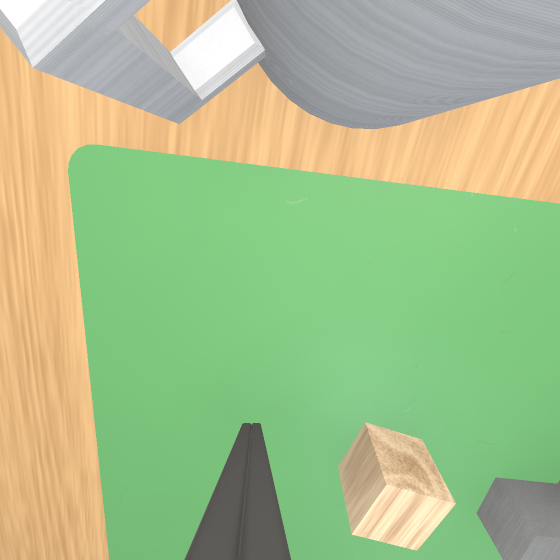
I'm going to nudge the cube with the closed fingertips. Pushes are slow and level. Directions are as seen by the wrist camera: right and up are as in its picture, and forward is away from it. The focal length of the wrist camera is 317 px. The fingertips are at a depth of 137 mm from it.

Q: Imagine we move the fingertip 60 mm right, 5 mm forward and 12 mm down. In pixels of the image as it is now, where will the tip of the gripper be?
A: [385, 453]

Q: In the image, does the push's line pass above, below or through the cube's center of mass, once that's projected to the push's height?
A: Above it

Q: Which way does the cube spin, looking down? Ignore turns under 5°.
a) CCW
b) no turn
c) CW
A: c
